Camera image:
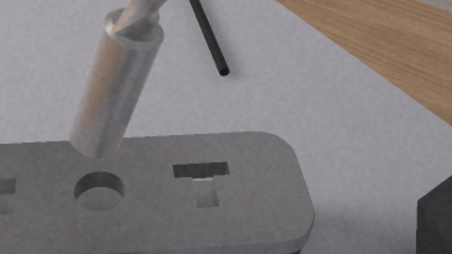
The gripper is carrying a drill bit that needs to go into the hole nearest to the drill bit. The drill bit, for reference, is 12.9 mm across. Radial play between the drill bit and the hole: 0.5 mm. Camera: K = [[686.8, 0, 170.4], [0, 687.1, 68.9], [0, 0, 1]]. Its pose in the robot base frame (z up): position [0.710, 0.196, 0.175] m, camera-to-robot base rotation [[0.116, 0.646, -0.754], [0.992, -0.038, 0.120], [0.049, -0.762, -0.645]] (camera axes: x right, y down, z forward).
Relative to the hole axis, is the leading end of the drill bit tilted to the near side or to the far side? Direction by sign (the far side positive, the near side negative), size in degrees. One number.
+6
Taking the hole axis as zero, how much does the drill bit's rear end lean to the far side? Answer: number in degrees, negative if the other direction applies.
-6
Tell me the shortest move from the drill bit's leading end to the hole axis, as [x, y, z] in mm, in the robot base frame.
[-3.6, 1.2, 0.0]
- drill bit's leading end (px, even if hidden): [93, 140]
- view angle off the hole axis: 40°
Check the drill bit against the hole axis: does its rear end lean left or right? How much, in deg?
right, 14°
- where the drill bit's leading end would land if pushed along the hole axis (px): [95, 201]
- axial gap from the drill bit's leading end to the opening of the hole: 24 mm
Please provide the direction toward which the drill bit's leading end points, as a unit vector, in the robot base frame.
[-0.10, -0.24, -0.96]
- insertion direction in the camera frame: [-0.05, 0.76, 0.65]
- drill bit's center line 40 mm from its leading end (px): [137, 21]
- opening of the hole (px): [99, 190]
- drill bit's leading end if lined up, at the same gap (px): [98, 129]
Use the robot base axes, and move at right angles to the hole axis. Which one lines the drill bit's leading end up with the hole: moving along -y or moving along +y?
+y
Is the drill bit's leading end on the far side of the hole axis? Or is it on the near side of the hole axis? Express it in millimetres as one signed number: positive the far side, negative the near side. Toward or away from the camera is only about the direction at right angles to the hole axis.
-4
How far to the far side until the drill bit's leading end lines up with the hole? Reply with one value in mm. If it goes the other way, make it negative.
+4
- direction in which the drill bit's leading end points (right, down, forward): [-0.30, 0.68, 0.67]
